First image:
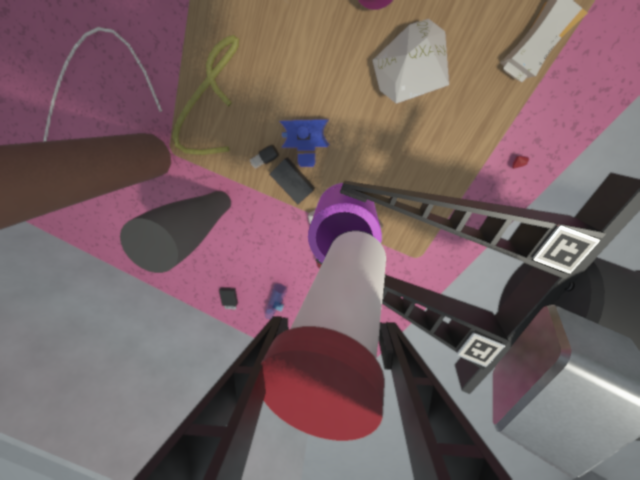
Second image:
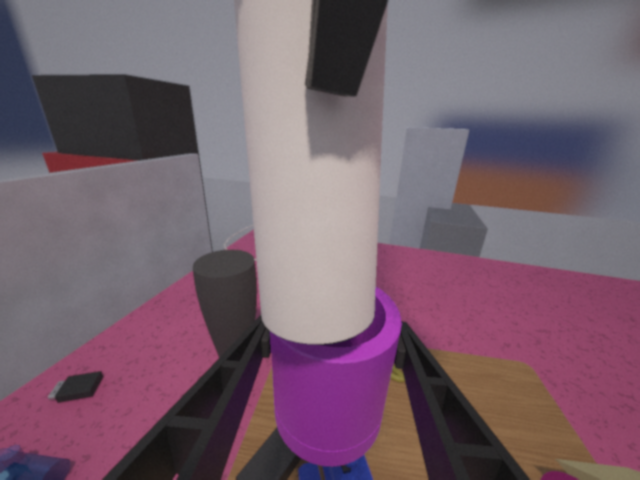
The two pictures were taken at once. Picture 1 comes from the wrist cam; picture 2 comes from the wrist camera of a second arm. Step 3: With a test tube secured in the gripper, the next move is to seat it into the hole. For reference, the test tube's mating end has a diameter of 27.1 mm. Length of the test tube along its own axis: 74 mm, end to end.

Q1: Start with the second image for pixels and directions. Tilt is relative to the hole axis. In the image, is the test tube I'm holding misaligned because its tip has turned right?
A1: Yes

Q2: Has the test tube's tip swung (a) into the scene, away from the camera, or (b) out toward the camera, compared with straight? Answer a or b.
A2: b

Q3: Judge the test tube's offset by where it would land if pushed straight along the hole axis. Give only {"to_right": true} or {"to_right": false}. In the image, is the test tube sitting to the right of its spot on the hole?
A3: {"to_right": false}

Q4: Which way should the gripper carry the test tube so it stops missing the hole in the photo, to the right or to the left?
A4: It should carry it to the right.

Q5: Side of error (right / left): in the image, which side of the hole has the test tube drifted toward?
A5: Left

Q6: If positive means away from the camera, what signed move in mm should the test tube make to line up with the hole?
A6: +8.3 mm

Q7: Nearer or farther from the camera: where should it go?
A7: farther

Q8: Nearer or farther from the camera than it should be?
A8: nearer
